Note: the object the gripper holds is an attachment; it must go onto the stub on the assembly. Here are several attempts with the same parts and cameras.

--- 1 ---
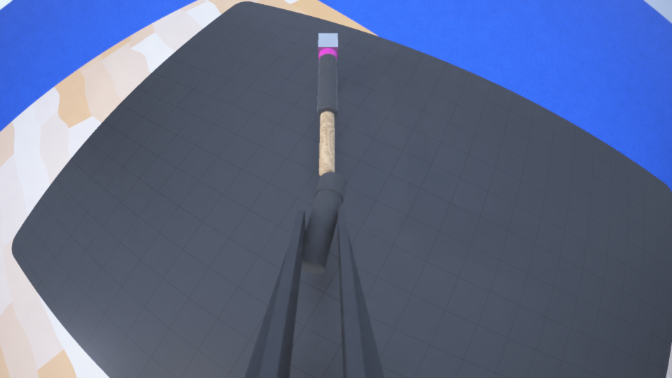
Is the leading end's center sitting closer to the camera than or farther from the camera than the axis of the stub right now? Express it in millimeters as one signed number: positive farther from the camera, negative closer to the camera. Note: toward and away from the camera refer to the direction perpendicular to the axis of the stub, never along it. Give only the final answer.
1.3

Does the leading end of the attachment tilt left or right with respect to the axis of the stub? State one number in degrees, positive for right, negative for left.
12.4
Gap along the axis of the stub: 2.1 mm

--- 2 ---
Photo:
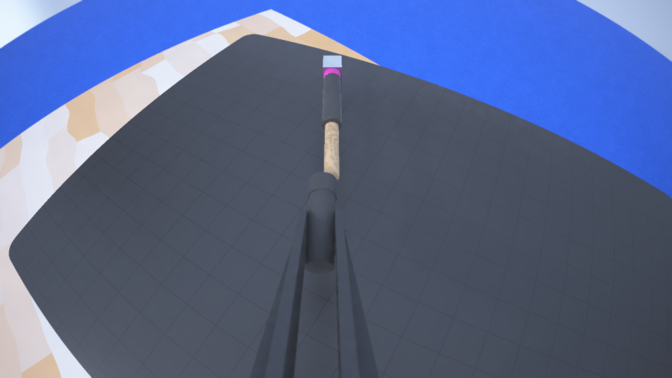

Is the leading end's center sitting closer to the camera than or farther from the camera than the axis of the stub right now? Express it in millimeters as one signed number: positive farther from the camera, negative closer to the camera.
-1.0

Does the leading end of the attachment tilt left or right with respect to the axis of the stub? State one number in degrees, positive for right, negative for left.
0.8
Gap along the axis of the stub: 1.7 mm

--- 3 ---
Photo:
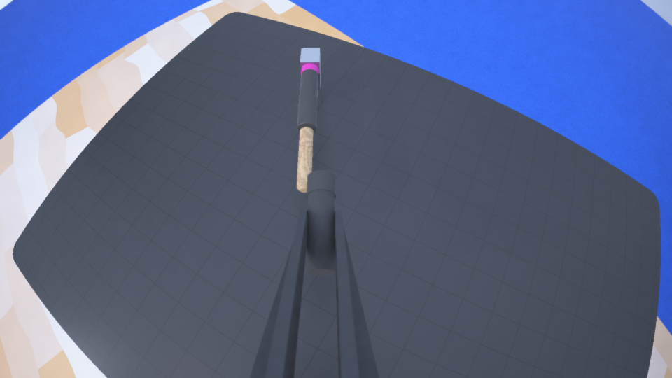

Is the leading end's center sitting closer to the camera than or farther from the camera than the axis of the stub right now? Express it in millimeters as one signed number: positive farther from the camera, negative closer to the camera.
-16.9

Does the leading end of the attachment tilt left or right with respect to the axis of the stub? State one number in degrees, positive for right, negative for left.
-0.2
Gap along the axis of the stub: 0.6 mm

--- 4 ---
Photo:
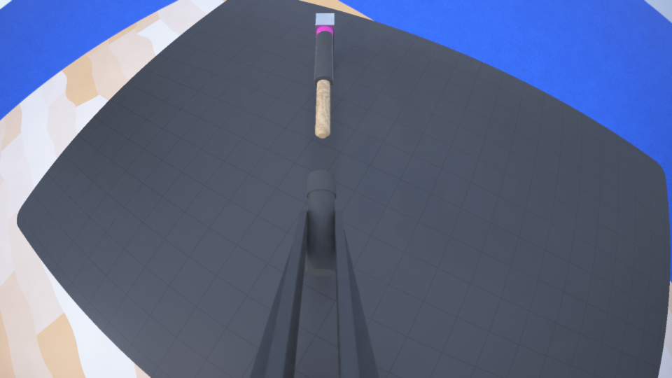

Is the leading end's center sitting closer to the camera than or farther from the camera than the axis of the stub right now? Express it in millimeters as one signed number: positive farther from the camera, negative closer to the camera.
0.0

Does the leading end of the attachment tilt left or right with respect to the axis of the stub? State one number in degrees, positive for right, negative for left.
0.0
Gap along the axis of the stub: 29.1 mm

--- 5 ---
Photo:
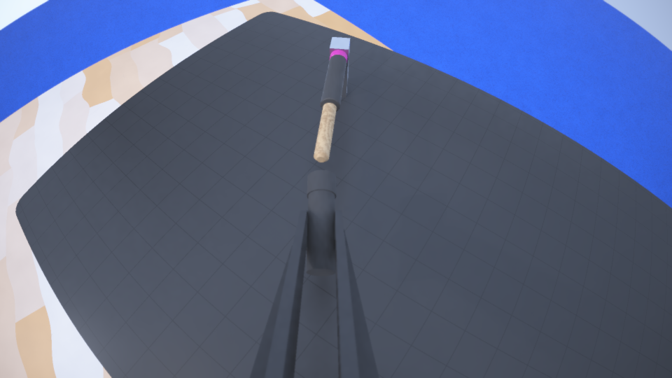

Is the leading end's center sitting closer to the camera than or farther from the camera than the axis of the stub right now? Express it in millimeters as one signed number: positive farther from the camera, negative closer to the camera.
0.5

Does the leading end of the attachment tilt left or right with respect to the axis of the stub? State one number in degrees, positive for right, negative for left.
-7.0
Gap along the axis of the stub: 11.9 mm

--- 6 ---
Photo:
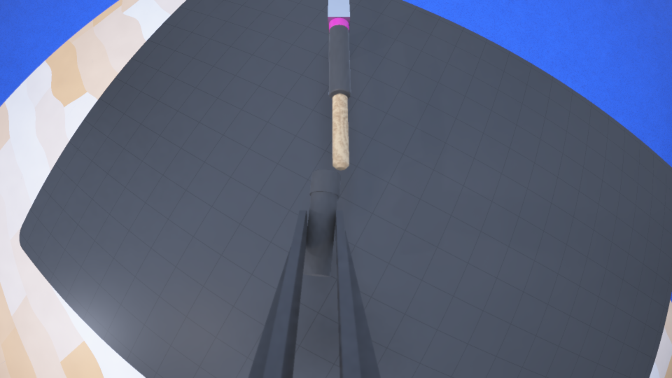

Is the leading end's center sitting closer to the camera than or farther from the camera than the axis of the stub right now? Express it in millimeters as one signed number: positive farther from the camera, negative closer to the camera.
1.4

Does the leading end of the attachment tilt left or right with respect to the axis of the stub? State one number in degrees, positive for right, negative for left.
5.4
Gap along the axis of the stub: 2.9 mm

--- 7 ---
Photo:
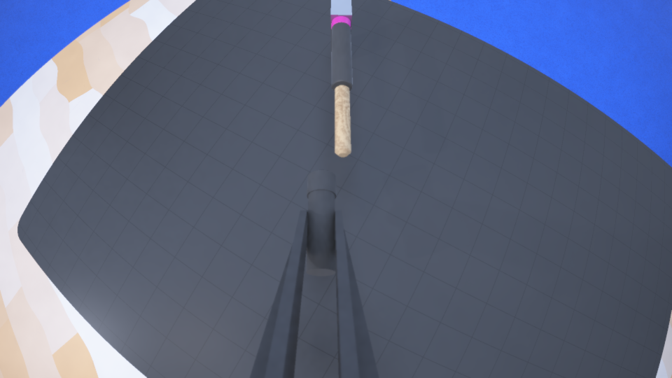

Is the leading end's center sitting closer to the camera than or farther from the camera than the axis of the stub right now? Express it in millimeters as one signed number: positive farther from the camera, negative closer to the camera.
7.1

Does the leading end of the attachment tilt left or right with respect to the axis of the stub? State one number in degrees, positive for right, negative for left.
-0.3
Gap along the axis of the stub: 10.1 mm

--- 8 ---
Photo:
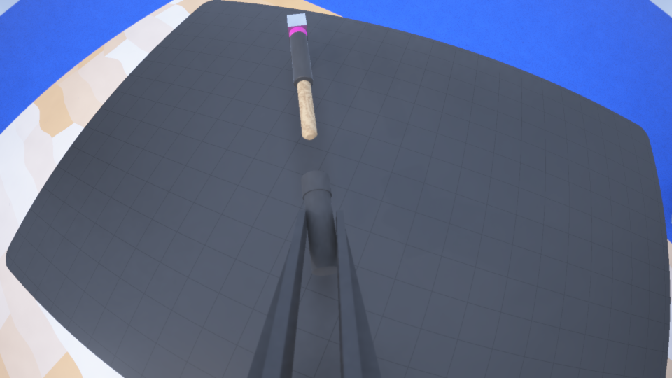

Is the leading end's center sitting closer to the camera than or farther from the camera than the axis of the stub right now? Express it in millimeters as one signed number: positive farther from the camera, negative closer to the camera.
4.2

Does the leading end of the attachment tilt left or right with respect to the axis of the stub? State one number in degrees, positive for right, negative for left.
0.5
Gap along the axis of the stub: 25.9 mm
